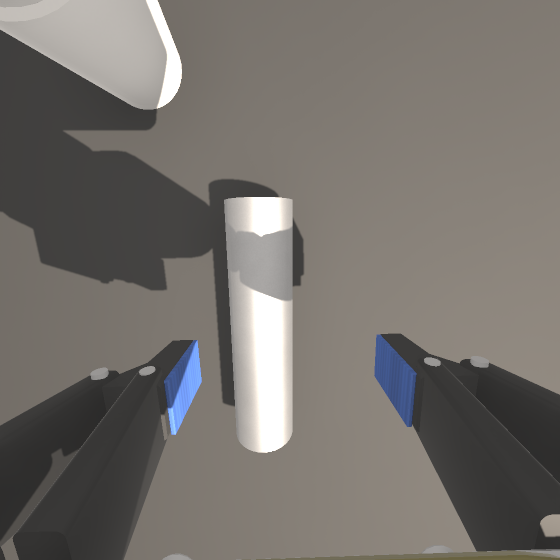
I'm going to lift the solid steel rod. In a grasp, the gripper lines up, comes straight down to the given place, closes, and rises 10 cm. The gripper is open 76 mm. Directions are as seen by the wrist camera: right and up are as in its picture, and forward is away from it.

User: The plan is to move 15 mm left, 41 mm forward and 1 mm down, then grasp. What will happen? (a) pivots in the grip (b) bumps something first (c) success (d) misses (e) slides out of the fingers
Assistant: e

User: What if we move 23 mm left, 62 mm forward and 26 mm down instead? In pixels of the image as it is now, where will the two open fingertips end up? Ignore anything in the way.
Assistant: (194, 371) and (306, 367)

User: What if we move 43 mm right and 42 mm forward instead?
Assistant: (293, 338) and (420, 334)

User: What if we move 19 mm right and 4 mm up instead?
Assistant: (244, 351) and (419, 345)
